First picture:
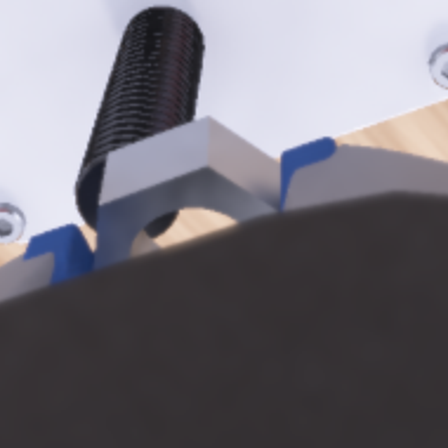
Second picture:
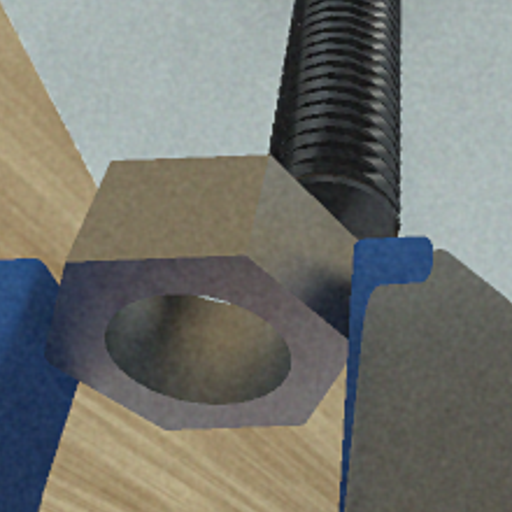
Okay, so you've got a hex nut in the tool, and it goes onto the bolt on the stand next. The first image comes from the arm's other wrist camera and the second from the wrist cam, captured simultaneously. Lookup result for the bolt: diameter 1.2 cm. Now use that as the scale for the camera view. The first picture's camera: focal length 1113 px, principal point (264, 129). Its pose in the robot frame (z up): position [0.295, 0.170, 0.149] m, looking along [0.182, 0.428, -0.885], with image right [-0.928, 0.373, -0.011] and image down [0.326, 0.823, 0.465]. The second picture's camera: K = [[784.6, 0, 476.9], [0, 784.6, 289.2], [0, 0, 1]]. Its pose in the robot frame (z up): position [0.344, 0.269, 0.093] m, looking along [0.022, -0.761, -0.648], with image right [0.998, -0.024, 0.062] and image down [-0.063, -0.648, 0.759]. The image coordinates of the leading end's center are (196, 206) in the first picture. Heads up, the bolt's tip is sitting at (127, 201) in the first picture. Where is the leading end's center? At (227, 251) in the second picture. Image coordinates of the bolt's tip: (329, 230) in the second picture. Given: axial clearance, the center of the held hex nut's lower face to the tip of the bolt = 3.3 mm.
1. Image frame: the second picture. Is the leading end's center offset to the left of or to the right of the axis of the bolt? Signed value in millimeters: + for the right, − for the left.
-7.8
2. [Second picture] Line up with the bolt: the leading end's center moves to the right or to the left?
right
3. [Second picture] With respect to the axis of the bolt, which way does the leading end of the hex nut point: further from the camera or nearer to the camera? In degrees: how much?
further, 1°
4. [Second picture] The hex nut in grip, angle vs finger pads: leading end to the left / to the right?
right
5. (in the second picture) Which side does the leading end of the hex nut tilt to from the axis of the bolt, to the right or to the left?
right
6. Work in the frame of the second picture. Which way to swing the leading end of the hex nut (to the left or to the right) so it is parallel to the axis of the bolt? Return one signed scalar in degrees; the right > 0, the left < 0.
-2
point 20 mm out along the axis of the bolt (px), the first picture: (101, 313)
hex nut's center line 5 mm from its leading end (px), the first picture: (195, 233)
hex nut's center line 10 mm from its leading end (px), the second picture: (200, 351)
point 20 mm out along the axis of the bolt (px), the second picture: (312, 441)
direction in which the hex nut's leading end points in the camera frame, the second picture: [-0.03, -0.74, 0.67]
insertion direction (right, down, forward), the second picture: [-0.06, -0.76, 0.65]
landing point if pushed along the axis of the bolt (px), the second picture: (232, 222)
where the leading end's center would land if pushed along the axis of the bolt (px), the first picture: (198, 190)
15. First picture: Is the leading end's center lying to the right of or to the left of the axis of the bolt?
right
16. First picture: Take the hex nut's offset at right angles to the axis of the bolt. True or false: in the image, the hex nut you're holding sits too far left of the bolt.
False
